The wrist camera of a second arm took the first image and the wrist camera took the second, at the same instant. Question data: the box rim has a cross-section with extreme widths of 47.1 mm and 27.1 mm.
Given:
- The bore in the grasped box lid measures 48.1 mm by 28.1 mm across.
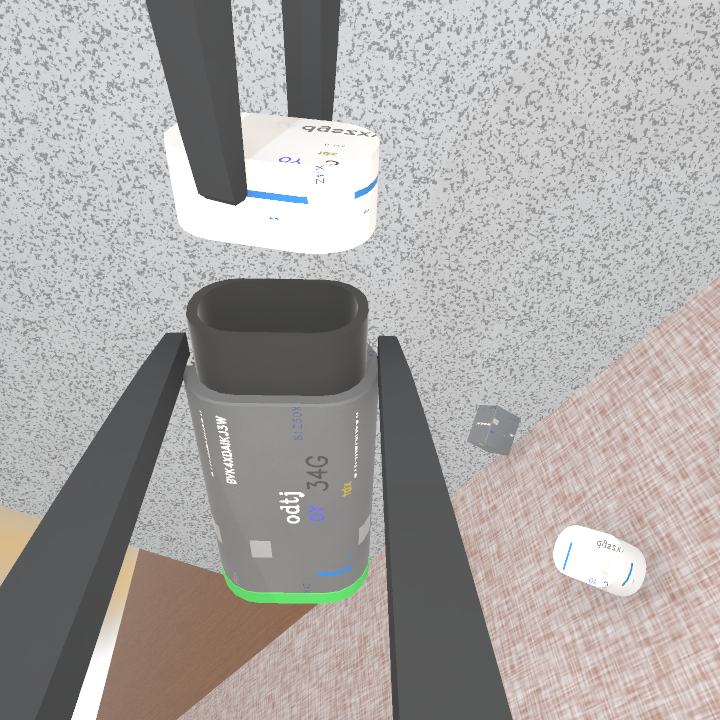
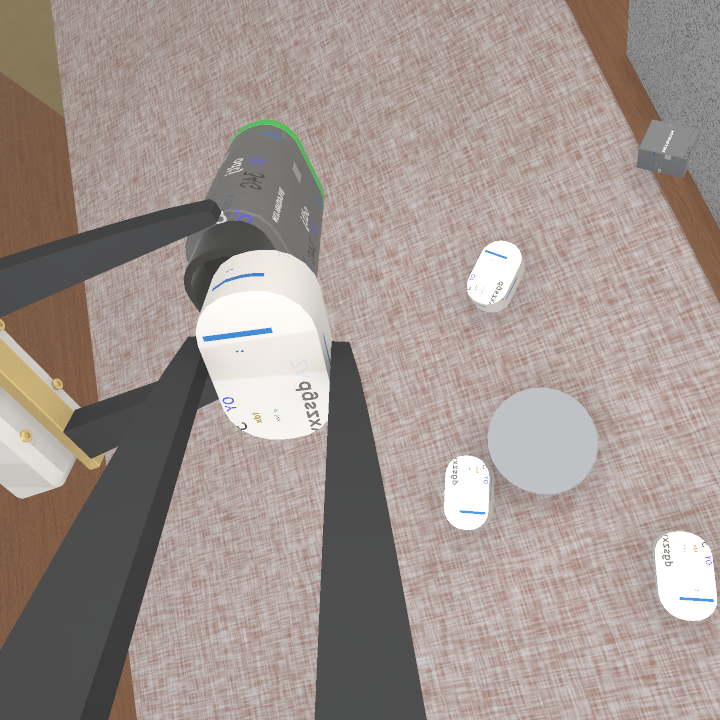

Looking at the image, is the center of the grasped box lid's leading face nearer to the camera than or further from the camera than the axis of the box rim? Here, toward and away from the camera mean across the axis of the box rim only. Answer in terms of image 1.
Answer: further
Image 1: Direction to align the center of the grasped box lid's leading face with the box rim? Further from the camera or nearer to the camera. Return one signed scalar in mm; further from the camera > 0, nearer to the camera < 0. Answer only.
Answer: -14.0
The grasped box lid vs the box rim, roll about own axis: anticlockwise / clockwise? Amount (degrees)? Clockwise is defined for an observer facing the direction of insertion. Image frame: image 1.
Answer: clockwise, 15 degrees
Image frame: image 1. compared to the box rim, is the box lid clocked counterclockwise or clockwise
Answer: clockwise
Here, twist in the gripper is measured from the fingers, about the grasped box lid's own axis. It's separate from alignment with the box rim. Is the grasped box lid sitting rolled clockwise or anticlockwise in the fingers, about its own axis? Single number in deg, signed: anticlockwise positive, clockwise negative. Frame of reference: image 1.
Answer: 12
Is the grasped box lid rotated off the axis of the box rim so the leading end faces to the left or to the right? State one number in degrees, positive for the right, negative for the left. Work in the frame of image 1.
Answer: 0
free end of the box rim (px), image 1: (278, 305)
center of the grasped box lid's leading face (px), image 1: (277, 219)
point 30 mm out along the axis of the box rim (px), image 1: (270, 196)
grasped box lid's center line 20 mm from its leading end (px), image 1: (272, 142)
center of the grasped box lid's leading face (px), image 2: (275, 326)
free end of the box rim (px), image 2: (244, 311)
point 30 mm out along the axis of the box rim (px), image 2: (229, 369)
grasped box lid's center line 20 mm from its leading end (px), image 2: (268, 369)
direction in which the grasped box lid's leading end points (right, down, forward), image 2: [-0.01, -0.62, 0.79]
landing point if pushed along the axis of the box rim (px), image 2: (281, 295)
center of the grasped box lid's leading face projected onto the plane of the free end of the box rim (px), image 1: (281, 278)
